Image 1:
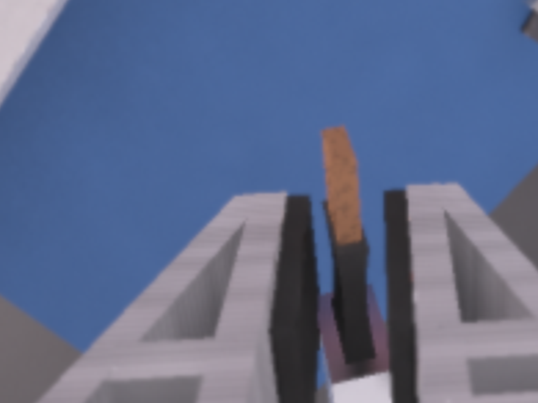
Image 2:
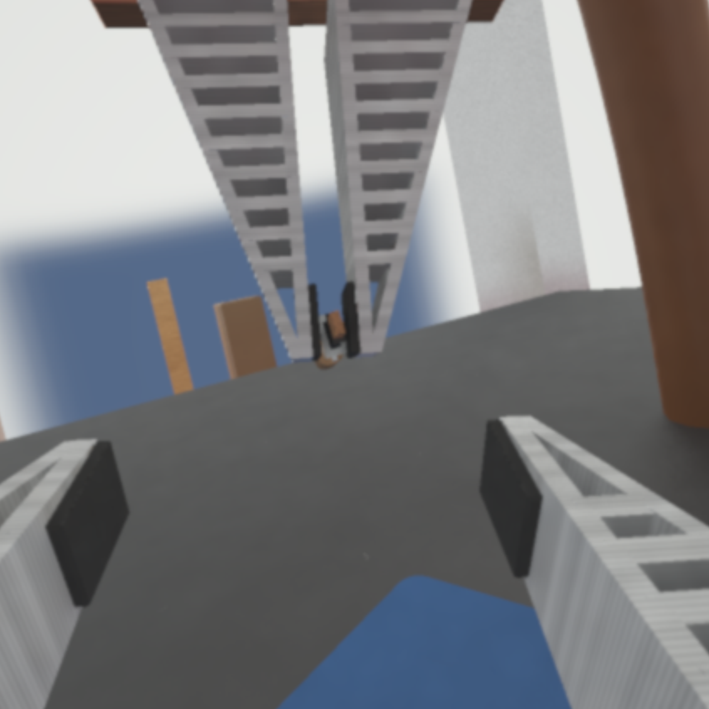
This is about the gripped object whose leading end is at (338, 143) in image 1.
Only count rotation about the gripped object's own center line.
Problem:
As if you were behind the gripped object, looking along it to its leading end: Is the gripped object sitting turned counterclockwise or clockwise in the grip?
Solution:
clockwise
